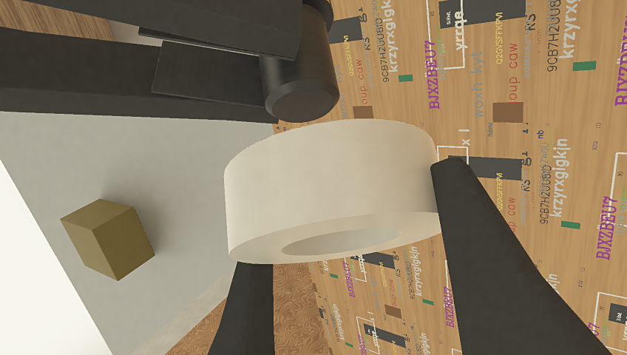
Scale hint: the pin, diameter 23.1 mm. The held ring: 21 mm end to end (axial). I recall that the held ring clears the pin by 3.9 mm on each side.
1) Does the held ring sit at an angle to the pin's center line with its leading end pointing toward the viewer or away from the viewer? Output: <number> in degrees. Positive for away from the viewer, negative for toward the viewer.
-0.6
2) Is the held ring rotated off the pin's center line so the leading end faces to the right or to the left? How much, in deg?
1.0° right
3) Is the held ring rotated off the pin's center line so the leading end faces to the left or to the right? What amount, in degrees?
1.0° right
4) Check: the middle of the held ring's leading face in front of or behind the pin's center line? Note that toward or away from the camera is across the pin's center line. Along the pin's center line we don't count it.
In front
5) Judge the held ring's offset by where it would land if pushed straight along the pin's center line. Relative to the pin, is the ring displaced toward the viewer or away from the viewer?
Toward the viewer
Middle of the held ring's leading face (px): (329, 169)
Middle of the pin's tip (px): (303, 107)
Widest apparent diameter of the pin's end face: 63 px
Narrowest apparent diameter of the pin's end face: 33 px
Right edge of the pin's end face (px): (334, 101)
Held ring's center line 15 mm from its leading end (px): (337, 222)
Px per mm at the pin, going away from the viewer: 1.7
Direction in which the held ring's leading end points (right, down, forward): [-0.14, -0.93, 0.34]
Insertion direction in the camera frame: [-0.15, -0.93, 0.35]
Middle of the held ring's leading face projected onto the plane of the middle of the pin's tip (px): (316, 97)
